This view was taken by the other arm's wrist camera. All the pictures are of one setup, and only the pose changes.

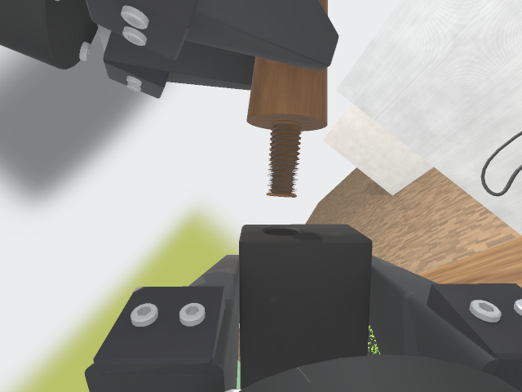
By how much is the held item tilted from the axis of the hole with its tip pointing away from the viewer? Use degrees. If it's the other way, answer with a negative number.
-4
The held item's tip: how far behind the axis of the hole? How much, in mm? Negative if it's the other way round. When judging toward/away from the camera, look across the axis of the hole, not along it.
-0.7
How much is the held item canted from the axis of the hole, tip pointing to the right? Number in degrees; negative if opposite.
-4
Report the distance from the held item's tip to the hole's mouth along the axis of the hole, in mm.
11.2 mm

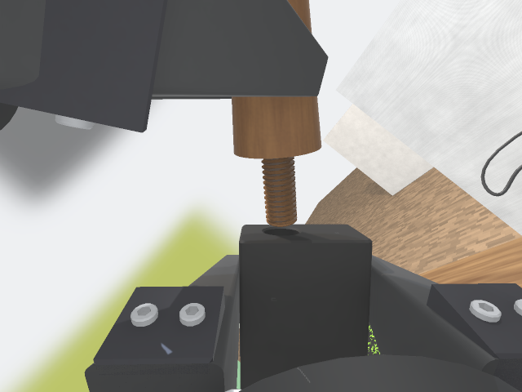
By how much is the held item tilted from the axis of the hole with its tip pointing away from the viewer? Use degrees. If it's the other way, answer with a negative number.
14
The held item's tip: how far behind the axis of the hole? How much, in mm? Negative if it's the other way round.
-1.9
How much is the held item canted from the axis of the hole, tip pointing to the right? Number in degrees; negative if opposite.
4
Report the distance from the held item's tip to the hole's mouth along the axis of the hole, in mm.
3.7 mm

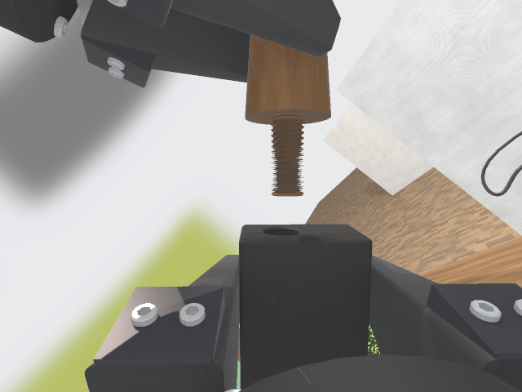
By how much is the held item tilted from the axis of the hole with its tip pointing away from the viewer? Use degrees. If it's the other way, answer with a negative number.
-2
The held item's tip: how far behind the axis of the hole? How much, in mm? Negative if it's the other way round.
-4.9
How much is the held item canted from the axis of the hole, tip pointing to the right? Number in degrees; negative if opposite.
0
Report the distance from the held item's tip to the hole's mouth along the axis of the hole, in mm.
12.0 mm

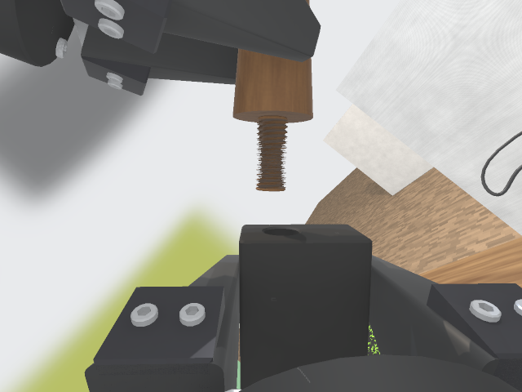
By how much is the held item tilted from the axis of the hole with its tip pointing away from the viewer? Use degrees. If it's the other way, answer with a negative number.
0
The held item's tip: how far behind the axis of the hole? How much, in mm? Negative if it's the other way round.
1.4
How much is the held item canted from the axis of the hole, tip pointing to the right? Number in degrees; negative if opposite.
-1
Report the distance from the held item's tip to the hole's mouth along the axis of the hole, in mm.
13.0 mm

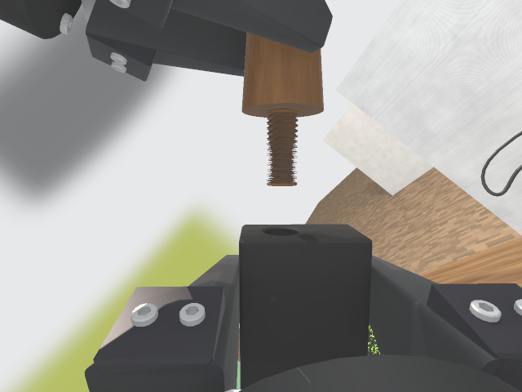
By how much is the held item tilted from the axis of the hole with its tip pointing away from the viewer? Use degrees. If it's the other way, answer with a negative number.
0
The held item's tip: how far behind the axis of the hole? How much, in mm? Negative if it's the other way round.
0.0
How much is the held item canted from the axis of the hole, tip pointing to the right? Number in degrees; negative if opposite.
0
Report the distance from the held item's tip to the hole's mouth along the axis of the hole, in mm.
14.7 mm
